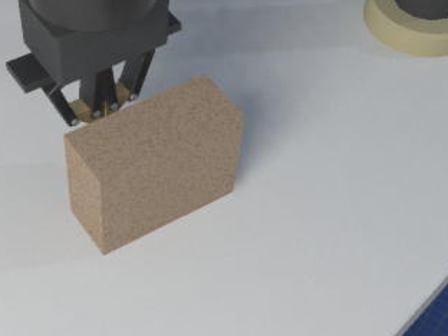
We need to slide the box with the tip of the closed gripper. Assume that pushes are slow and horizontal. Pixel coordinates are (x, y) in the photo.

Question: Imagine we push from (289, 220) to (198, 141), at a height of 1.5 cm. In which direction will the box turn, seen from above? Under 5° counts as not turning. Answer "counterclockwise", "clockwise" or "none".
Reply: counterclockwise
